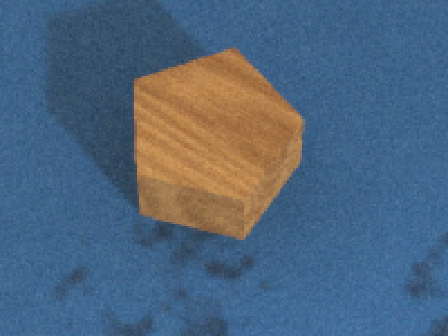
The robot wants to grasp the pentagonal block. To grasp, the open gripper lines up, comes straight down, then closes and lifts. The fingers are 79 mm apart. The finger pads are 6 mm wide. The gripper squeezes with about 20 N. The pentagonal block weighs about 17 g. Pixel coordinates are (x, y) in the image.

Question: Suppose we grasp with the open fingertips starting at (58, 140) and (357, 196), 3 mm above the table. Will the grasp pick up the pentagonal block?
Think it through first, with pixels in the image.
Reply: Way in: clear.
The fingers overlap it by 19 mm from their tips.
Width at the pads: 39 mm
Once gripped, the pads press on it about 20° from head-on.
Weight: about 17 g
Center of mass: (211, 144), 3 mm horizontally from the middle of where it's gripped
The pads can hold that.
Answer: Yes
